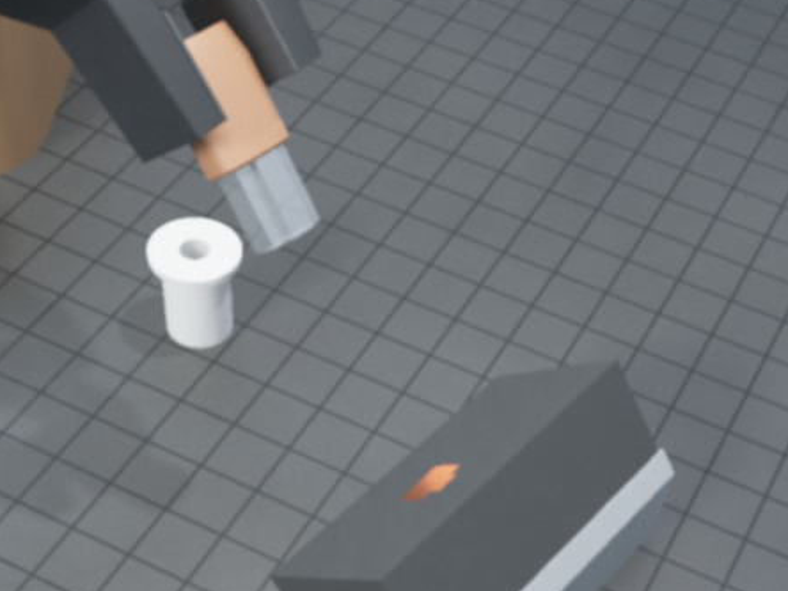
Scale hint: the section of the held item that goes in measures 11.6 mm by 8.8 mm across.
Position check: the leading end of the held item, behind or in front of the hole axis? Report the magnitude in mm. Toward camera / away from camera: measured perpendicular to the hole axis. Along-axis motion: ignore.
1.2 mm behind

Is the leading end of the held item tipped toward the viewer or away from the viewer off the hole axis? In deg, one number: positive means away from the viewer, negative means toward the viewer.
-1
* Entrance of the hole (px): [428, 483]
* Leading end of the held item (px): [288, 237]
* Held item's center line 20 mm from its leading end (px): [236, 134]
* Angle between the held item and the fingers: 4 degrees
